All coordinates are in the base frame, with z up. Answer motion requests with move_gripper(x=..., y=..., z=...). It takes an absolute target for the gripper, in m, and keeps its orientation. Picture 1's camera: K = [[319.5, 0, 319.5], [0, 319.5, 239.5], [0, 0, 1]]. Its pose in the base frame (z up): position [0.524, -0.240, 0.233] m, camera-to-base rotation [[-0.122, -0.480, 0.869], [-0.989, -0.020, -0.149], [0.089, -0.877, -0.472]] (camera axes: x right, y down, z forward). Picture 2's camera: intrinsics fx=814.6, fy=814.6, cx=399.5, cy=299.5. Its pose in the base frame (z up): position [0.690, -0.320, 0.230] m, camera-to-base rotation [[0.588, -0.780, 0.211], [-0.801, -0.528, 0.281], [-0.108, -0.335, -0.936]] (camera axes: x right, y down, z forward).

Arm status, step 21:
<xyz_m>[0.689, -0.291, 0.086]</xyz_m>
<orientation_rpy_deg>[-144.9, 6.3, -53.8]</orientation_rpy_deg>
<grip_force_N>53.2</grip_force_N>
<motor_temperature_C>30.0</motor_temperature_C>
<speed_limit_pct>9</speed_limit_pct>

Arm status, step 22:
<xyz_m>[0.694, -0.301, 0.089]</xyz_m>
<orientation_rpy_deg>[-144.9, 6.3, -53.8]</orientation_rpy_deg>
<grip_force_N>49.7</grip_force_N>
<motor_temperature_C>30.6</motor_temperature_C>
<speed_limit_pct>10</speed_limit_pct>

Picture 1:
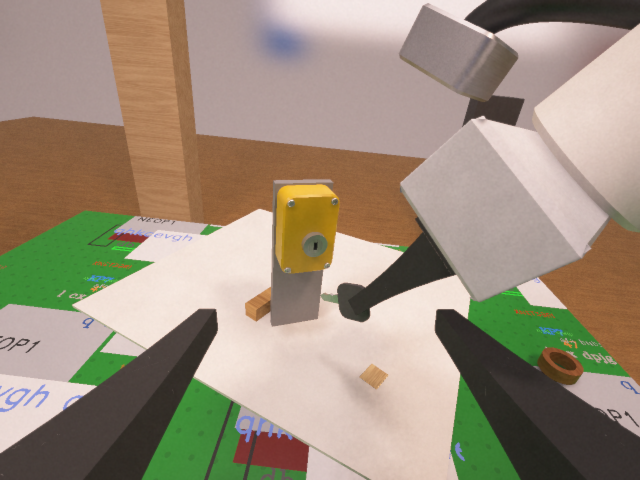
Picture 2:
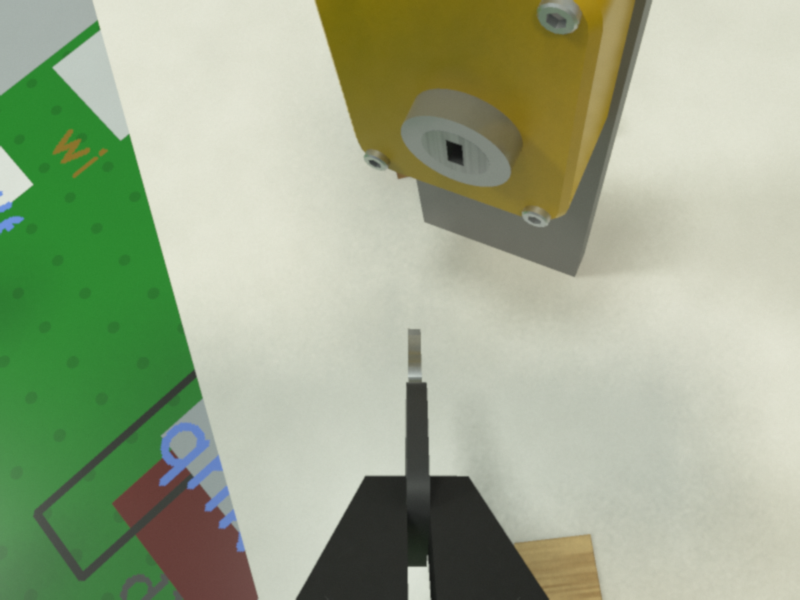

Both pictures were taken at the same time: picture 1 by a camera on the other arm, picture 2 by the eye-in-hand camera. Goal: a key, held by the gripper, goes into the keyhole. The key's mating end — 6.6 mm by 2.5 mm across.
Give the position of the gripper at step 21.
[0.689, -0.291, 0.086]
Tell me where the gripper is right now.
[0.694, -0.301, 0.089]
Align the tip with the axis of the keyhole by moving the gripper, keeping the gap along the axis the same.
move_gripper(x=0.694, y=-0.301, z=0.120)
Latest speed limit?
10%
